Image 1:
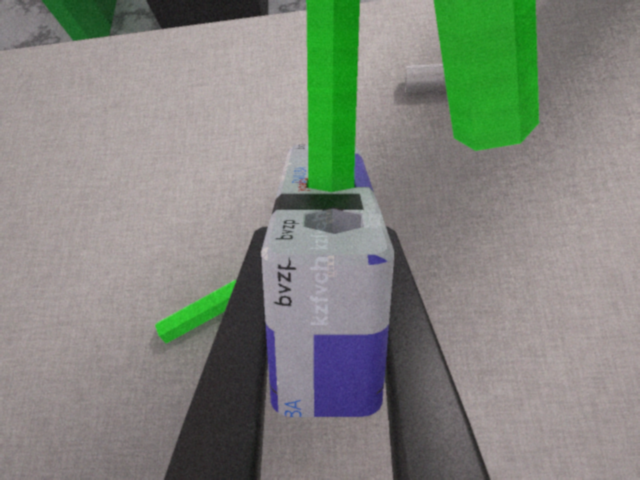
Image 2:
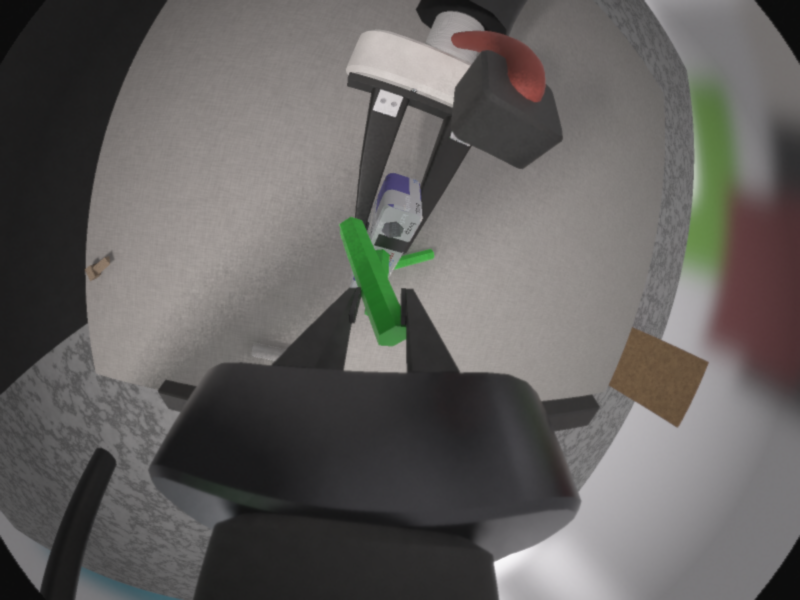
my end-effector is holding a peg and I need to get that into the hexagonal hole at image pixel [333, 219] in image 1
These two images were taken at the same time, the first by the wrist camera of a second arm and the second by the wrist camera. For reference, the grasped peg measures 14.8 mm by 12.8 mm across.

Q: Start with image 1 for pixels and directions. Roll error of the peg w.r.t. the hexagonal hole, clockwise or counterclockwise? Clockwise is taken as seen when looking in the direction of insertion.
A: Counterclockwise
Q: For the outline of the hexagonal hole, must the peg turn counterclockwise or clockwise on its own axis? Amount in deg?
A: Clockwise, 15.0°
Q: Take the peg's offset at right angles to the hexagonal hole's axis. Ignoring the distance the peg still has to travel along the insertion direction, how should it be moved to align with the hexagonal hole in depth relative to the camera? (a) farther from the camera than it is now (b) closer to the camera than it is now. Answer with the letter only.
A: a
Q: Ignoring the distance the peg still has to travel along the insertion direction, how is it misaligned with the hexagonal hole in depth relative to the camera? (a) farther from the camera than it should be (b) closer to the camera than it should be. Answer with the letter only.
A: b
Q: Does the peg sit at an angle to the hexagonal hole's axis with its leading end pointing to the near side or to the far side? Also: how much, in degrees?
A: Far side, 14.5°
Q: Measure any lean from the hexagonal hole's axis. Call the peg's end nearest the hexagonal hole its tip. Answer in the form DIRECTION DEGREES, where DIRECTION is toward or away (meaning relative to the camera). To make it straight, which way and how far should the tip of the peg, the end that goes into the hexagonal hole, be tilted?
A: toward 14.5
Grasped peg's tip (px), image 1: [495, 130]
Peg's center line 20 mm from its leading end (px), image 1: [484, 17]
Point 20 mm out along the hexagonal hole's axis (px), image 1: [334, 132]
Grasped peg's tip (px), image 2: [350, 227]
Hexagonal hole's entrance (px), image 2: [392, 230]
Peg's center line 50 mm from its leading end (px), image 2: [375, 289]
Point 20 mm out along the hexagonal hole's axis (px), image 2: [391, 251]
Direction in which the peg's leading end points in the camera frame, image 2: [-0.34, -0.73, 0.59]
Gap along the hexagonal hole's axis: 22.9 mm
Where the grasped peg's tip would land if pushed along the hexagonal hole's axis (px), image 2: [355, 203]
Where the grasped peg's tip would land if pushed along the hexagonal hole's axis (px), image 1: [476, 242]
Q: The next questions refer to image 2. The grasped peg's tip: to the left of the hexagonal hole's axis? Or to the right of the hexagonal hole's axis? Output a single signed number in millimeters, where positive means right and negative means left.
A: -25.8
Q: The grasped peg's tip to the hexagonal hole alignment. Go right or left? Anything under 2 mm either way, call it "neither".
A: Right
